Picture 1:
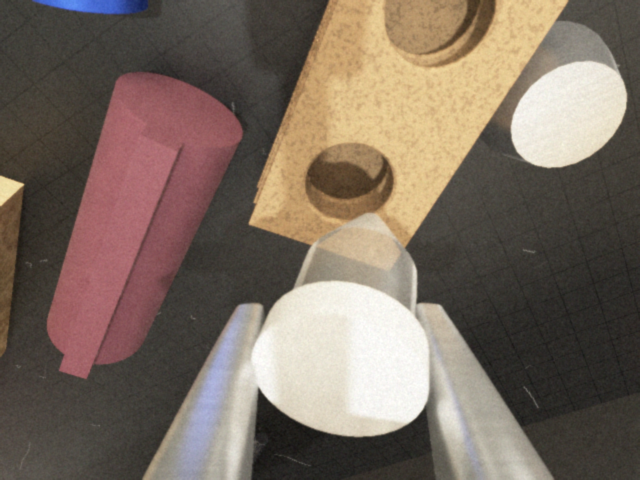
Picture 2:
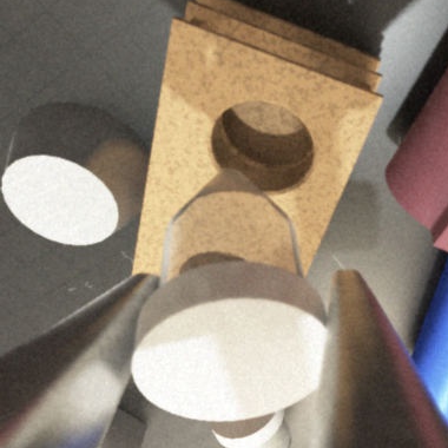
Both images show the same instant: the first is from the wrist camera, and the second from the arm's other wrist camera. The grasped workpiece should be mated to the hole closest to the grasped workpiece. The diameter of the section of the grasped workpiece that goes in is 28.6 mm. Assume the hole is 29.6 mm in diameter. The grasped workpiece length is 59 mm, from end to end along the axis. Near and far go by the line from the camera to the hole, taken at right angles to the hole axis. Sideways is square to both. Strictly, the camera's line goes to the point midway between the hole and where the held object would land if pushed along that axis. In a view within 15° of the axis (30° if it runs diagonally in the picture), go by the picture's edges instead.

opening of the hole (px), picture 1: (349, 186)
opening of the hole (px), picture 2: (262, 150)
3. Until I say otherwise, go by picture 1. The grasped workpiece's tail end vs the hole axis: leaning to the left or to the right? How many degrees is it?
left, 11°
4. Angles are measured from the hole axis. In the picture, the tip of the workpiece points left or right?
right
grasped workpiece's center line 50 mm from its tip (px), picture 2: (236, 327)
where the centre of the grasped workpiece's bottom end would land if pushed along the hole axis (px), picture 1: (365, 191)
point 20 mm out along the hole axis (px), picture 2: (251, 189)
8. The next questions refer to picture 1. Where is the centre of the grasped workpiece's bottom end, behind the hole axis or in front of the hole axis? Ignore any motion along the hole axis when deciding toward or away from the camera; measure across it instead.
behind
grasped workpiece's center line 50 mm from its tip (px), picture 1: (344, 346)
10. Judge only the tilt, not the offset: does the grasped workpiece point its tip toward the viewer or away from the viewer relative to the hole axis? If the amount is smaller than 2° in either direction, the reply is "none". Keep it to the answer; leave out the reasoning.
away
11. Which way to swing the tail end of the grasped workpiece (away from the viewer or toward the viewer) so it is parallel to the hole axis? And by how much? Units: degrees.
away, 4°
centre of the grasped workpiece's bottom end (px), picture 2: (229, 179)
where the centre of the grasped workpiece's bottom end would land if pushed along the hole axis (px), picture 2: (242, 143)
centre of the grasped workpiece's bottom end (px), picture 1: (370, 223)
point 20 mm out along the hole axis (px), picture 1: (353, 219)
